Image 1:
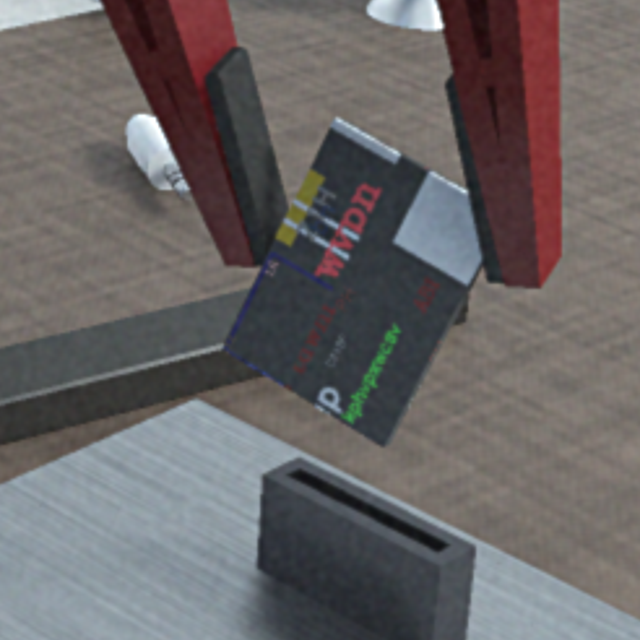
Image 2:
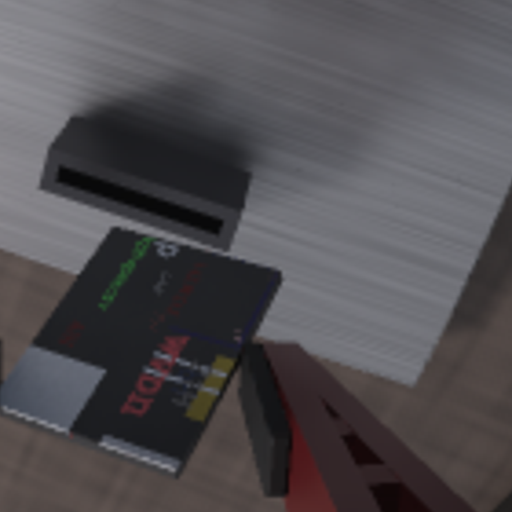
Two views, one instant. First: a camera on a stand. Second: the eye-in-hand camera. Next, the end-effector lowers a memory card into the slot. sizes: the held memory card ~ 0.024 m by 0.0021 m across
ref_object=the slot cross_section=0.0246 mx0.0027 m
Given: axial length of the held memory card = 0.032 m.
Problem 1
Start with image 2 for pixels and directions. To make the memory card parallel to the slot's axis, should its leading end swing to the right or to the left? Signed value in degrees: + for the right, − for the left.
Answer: -9
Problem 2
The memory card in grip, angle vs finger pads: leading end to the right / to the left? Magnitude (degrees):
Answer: right, 26°
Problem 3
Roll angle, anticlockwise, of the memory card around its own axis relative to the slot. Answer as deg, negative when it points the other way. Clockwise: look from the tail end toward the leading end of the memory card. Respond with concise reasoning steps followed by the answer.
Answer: Across its leading end, its midline runs from [114, 230] to [283, 275]
Matched to the slot, that would run from [114, 213] to [280, 291]
So it's rolled about 15° anticlockwise
=> 15
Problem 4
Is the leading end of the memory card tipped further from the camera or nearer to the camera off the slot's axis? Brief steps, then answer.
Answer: If it were straight, the memory card would be seen about 29° from end-on
It's seen about 51° from end-on
Its tail end leans 51 - 29 = 22° further from the camera, so its leading end points nearer to the camera
=> nearer
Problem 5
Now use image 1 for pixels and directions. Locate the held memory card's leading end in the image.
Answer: [304, 397]
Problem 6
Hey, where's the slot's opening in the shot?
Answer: [367, 509]
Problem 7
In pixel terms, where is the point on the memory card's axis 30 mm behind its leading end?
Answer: [414, 179]
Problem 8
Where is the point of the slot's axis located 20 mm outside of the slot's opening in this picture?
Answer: [379, 363]
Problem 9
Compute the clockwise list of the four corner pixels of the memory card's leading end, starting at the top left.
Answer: [221, 348], [227, 347], [389, 446], [383, 448]
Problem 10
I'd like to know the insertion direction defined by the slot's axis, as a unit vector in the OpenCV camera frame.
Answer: [-0.06, 0.90, 0.44]
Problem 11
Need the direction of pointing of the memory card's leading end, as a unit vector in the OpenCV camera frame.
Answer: [-0.43, 0.86, 0.26]
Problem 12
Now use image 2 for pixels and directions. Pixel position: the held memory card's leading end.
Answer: [196, 252]
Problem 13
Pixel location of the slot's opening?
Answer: [139, 200]
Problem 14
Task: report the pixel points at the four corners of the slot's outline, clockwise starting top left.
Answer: [59, 165], [224, 220], [218, 236], [55, 181]
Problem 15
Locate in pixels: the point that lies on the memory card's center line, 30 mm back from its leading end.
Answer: [88, 428]
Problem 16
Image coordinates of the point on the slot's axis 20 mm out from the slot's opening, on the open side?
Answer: [108, 266]
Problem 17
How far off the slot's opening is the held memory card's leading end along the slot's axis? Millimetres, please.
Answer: 12.1 mm
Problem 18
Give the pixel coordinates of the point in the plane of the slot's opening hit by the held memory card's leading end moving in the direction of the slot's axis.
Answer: [208, 212]
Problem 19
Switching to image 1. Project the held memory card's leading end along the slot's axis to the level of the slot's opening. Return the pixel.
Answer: [298, 483]
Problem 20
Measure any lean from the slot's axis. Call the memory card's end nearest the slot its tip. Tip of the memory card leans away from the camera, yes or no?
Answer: No
